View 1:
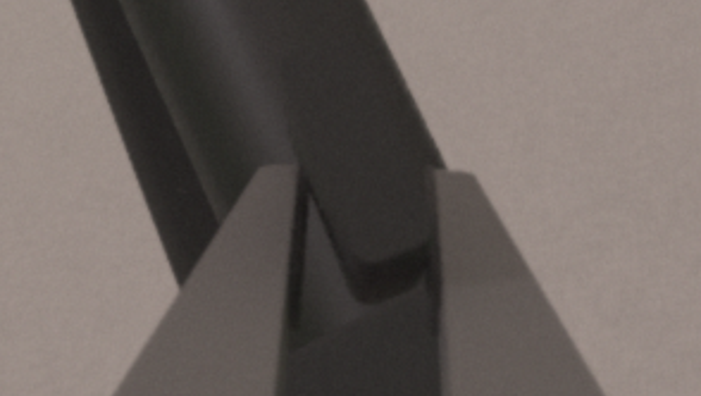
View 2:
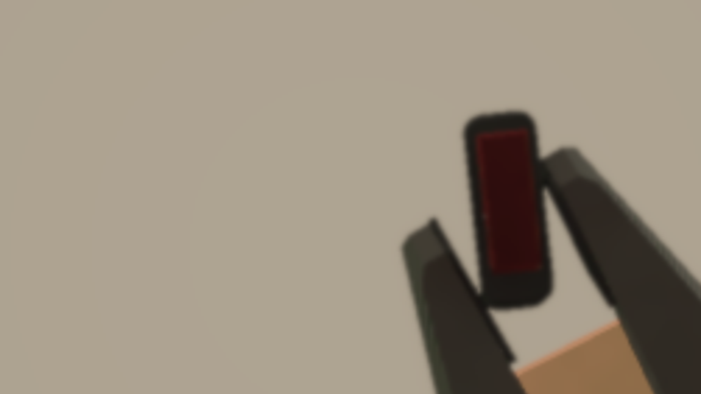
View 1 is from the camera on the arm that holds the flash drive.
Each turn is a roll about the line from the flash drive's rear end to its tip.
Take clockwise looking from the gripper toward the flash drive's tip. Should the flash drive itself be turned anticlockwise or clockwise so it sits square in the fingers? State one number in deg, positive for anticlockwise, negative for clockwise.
-23
